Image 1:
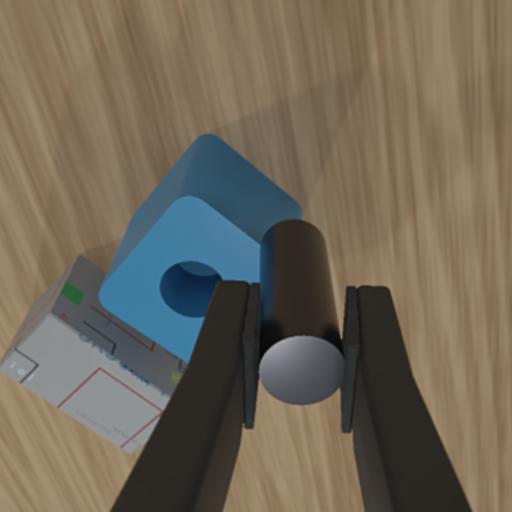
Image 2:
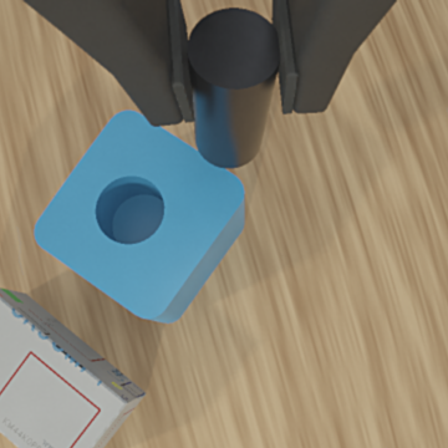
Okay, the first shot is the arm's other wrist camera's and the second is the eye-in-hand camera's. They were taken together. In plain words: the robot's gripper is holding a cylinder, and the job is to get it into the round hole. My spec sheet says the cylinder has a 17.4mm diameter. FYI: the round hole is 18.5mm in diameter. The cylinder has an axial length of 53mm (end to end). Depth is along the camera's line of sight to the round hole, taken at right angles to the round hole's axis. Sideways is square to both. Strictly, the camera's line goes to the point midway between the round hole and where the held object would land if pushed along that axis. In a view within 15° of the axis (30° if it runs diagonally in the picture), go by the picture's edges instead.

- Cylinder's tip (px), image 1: [293, 249]
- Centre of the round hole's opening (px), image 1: [193, 290]
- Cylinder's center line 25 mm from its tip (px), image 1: [297, 299]
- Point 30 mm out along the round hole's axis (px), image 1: [177, 354]
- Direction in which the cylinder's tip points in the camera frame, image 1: [-0.03, -0.57, 0.82]
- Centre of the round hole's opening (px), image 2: [129, 209]
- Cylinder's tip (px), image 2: [228, 137]
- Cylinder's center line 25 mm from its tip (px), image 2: [230, 101]
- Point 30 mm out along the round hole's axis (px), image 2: [106, 184]
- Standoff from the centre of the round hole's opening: 4.4 mm
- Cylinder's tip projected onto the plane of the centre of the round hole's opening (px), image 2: [229, 142]
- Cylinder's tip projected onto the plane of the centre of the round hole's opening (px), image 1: [293, 241]

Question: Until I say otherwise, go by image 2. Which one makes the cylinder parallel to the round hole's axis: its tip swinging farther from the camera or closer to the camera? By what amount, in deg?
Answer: 0°

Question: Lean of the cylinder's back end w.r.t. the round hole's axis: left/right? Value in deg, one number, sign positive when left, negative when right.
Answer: -3

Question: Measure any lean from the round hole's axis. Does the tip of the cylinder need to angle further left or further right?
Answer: Further right

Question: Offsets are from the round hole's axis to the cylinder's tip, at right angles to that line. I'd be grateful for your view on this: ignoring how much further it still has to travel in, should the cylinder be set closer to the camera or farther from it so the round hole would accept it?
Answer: closer

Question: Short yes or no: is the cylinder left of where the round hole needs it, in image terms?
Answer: No
